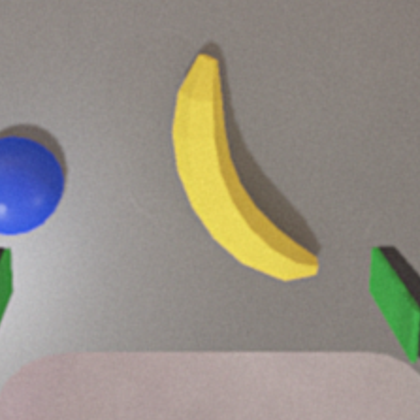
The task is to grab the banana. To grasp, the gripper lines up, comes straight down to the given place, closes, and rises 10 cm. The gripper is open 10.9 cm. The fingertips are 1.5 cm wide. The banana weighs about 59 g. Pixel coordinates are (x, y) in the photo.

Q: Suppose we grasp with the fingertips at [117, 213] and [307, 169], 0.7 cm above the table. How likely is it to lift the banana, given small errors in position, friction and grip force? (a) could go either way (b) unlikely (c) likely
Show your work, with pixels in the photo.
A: Way in: clear.
The fingers overlap it by 1.8 cm from their tips.
Width at the pads: 3.2 cm
Once gripped, the pads press on it about 5° from head-on.
Weight: about 59 g
Center of mass: [227, 189], 0.7 cm horizontally from the middle of where it's gripped
The pads can hold that.
Answer: c
